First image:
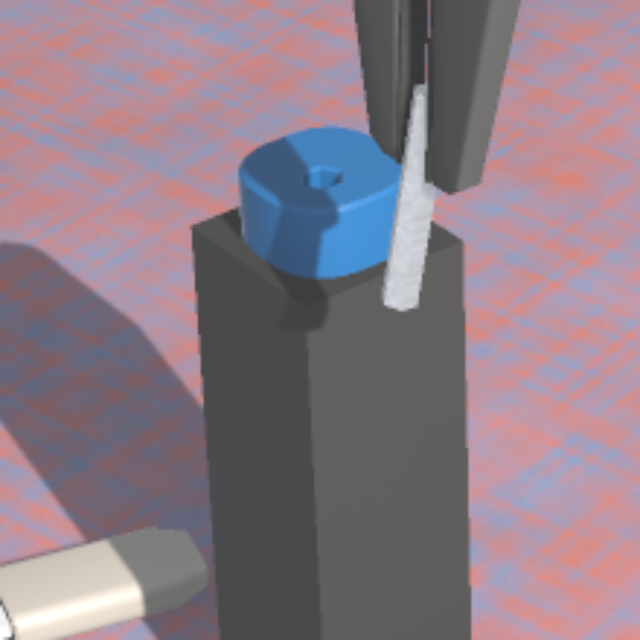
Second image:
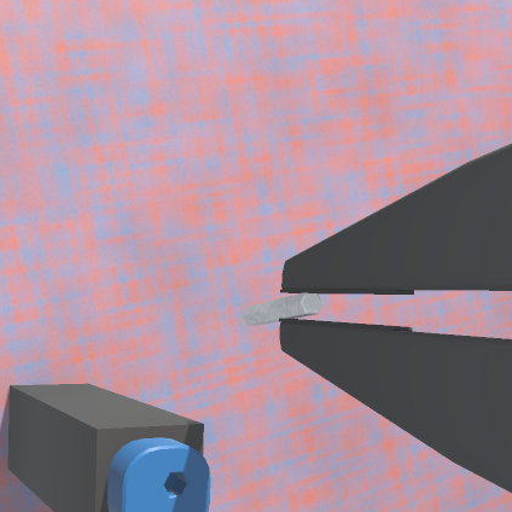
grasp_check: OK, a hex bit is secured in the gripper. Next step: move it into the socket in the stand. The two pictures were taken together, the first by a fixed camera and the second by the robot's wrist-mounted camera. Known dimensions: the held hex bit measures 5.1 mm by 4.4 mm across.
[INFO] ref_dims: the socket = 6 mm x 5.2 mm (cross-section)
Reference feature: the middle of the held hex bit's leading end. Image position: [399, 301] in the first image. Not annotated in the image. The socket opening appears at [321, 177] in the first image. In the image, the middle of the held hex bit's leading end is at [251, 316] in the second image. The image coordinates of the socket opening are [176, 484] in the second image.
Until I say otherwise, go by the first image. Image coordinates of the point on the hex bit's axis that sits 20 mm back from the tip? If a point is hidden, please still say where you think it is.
[420, 171]

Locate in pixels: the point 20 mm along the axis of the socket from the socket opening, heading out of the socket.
[316, 53]

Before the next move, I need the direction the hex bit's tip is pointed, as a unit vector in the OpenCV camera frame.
[-0.14, 0.86, 0.50]

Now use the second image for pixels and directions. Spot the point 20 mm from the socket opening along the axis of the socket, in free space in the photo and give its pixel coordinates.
[214, 505]

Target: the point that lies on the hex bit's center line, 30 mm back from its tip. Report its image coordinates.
[307, 303]

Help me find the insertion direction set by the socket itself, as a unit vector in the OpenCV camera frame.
[-0.45, -0.04, 0.89]

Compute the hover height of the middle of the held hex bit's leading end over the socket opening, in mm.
5 mm

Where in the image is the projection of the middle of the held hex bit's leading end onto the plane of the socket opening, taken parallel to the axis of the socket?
[241, 315]

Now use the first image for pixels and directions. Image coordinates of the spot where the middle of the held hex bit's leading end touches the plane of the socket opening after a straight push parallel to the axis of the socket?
[400, 333]

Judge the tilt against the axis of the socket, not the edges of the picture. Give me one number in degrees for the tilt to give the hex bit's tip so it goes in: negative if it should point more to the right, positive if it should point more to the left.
-9°

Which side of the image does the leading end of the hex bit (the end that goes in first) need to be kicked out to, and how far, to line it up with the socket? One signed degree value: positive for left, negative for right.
-9°

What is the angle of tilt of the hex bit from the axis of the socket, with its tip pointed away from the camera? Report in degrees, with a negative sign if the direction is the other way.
1

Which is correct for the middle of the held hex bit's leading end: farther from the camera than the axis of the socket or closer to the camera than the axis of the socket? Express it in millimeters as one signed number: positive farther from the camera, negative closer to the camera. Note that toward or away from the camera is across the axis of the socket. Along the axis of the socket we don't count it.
-42

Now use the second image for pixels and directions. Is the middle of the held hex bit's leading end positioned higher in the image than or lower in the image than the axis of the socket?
higher

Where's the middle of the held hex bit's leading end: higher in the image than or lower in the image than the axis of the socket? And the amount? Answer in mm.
higher, 43 mm

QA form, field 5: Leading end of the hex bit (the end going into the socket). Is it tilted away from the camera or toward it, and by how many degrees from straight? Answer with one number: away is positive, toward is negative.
8°

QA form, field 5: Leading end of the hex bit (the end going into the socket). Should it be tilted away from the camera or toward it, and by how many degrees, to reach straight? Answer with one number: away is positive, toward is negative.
-8°
